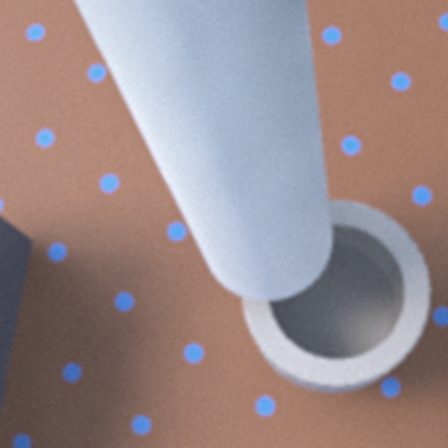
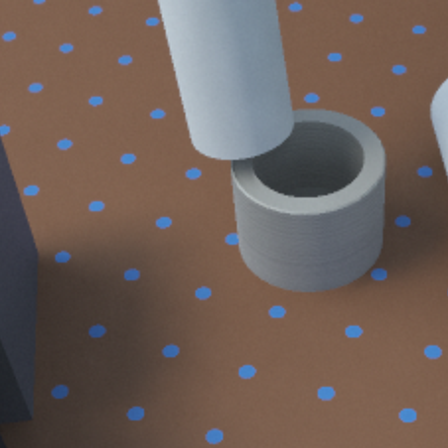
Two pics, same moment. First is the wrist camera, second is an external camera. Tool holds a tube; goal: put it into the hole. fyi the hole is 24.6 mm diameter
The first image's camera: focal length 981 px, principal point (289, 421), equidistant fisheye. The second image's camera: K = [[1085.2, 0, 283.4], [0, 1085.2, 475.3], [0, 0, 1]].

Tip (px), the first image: (267, 239)
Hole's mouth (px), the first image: (336, 291)
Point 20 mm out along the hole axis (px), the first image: (340, 272)
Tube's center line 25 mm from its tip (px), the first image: (251, 184)
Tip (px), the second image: (242, 129)
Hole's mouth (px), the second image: (307, 158)
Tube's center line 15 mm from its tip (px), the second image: (229, 65)
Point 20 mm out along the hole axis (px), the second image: (305, 79)
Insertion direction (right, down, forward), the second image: [0.05, 0.55, 0.83]
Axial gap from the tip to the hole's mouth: 4.4 mm
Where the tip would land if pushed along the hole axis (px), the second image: (243, 145)
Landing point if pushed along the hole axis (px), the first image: (268, 244)
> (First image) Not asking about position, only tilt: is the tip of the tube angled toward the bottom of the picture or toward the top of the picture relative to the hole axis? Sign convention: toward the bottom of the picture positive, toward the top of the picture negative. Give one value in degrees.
+8
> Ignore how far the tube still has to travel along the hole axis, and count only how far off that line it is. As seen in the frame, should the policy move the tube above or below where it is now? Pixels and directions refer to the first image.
Below
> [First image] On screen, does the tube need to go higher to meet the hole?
No
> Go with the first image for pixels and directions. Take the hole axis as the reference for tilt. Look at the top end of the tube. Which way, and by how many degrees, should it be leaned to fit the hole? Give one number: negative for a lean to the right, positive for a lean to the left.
-4°
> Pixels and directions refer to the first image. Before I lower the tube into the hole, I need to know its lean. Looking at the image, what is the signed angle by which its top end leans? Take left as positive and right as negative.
4°
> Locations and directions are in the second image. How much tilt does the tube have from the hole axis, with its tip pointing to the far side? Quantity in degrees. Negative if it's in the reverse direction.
-7
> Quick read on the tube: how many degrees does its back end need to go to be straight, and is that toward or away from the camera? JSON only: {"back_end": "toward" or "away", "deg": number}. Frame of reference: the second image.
{"back_end": "toward", "deg": 7}
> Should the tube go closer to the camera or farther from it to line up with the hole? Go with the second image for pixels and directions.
Closer
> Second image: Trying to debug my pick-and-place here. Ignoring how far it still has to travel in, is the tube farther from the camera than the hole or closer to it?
Farther
